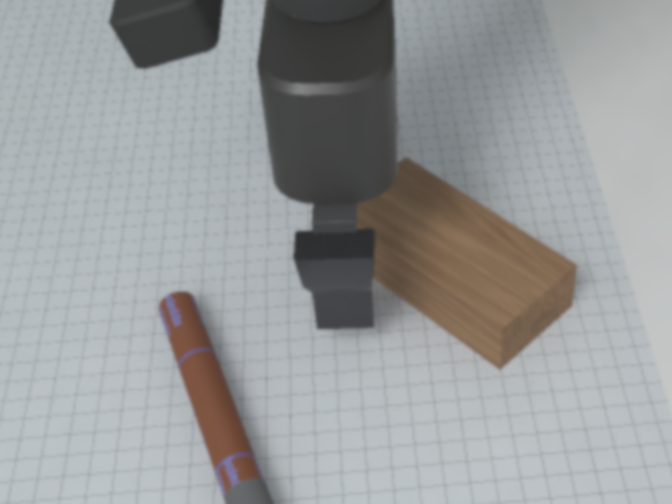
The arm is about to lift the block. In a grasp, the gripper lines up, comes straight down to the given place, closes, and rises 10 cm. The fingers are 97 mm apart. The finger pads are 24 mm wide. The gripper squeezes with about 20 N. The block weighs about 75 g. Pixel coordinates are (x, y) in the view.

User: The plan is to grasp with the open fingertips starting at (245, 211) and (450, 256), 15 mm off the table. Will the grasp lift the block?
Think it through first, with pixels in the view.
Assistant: Way in: a finger hits the block at (459, 220).
Answer: No
